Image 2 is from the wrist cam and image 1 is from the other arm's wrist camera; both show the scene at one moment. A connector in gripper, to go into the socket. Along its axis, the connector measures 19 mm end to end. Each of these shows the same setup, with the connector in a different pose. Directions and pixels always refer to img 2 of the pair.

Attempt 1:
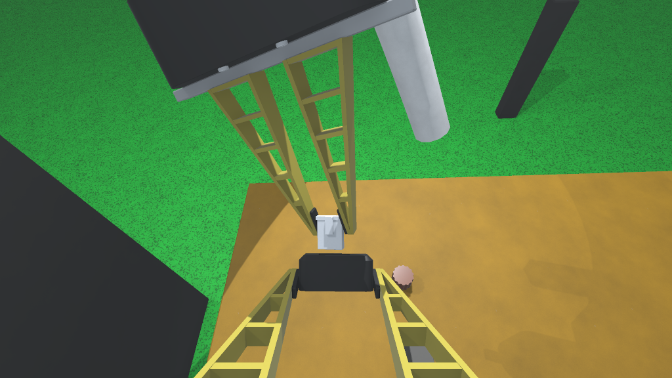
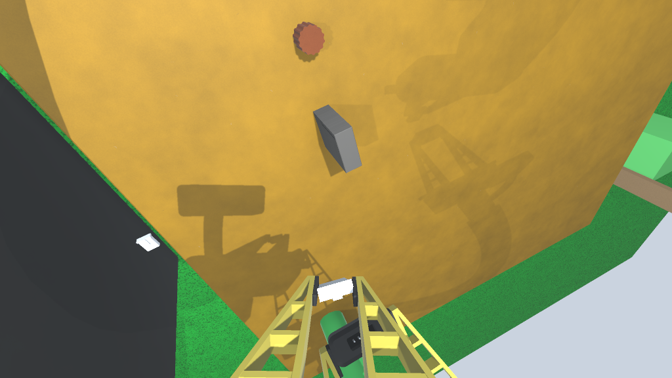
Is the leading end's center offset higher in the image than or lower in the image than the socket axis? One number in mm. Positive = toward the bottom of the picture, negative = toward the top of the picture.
-24

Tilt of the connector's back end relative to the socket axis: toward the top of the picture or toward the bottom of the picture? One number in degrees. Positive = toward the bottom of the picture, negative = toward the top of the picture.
8

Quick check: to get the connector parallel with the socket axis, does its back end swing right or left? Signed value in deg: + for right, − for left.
-3

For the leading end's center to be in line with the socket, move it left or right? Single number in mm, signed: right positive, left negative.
15
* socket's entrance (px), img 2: [362, 337]
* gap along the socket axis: 1 mm

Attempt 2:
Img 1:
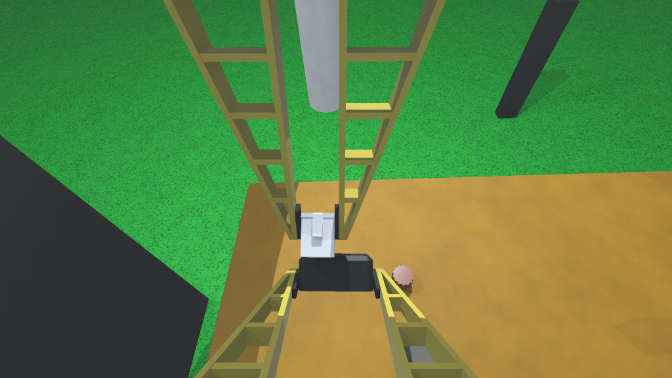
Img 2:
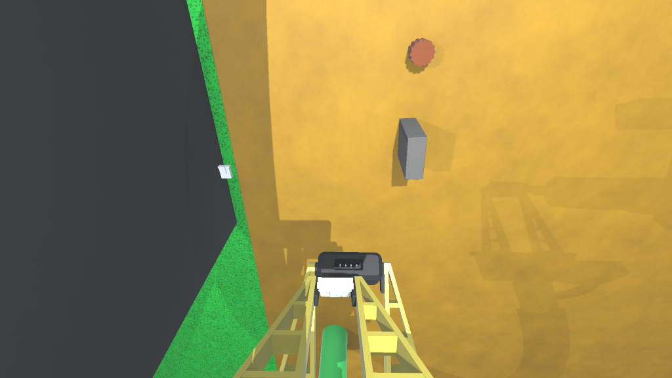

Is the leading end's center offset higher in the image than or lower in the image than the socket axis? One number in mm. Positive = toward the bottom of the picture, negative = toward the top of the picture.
14

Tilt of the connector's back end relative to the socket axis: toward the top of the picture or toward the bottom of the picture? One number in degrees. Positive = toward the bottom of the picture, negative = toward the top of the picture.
0

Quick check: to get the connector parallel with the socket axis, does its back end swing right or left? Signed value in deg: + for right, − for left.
0

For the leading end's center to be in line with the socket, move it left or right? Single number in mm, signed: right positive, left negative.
7
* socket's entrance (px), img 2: [348, 264]
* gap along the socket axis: 0 mm

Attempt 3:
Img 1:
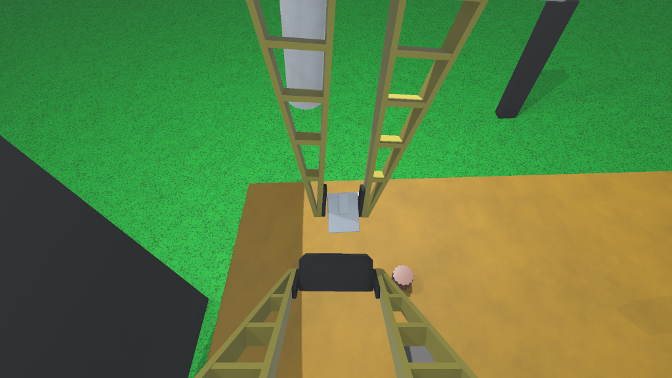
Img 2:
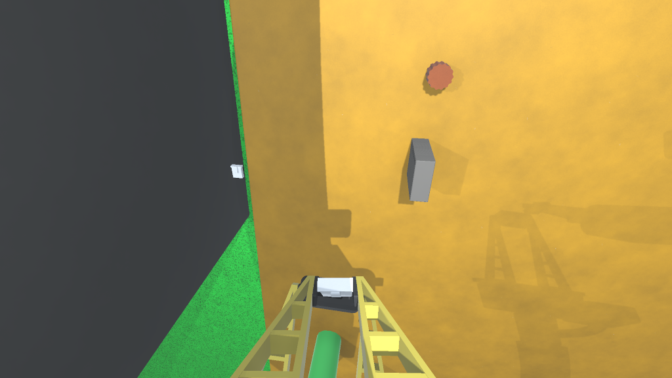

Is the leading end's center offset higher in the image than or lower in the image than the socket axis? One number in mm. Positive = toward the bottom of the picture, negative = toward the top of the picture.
1

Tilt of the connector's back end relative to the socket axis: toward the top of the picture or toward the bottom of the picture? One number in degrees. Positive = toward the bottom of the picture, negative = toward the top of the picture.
1

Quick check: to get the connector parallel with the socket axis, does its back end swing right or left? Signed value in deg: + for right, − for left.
4

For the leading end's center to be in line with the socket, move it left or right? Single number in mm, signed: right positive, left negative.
-5
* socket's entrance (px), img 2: [329, 291]
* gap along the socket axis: 11 mm

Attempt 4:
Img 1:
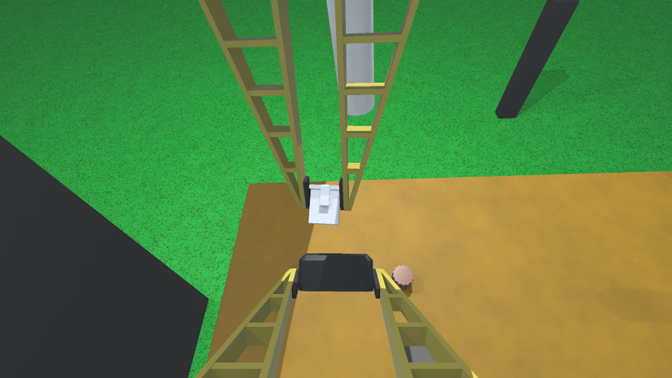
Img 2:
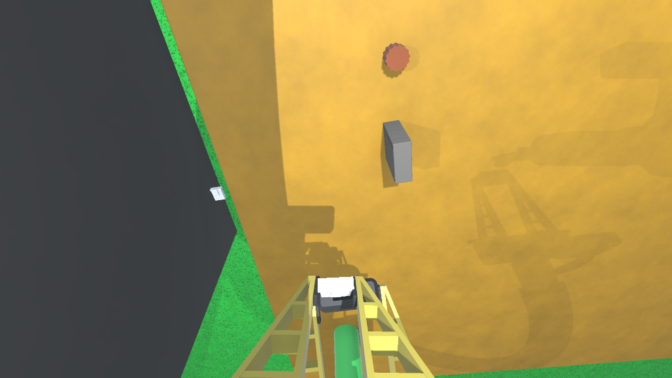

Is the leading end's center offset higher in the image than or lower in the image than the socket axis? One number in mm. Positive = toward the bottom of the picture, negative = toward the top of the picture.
0

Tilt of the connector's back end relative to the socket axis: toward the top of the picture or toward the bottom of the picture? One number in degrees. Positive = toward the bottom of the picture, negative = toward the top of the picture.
-2

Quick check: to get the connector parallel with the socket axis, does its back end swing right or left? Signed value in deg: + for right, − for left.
-3

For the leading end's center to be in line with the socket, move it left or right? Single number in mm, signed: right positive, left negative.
5
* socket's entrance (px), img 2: [346, 293]
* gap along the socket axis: 15 mm

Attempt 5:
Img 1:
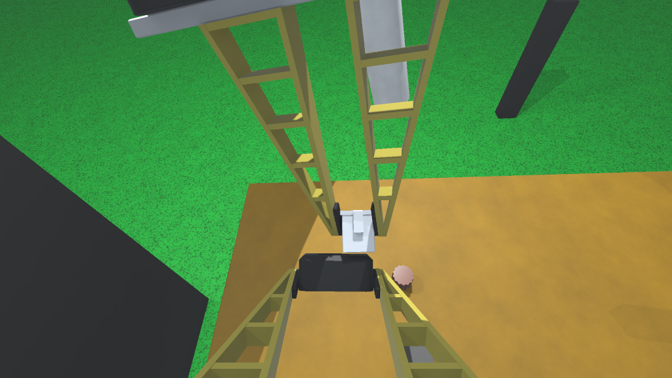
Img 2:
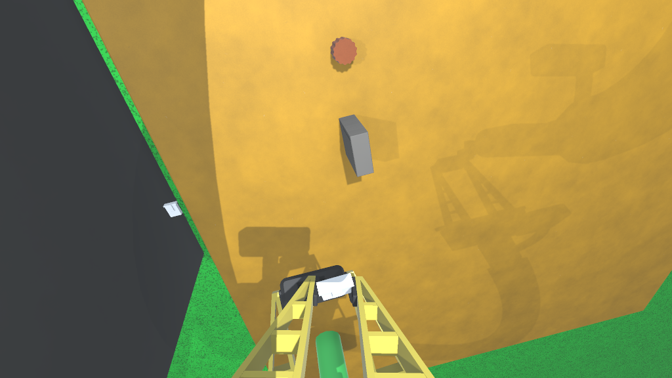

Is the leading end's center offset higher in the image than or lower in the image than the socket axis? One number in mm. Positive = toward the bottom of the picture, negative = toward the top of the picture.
4

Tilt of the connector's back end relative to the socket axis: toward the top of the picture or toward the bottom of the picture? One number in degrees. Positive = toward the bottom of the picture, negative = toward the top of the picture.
-1

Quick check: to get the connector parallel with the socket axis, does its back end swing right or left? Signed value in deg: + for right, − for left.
2

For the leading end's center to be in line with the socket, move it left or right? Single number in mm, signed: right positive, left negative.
-13
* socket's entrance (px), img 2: [311, 284]
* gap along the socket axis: 2 mm
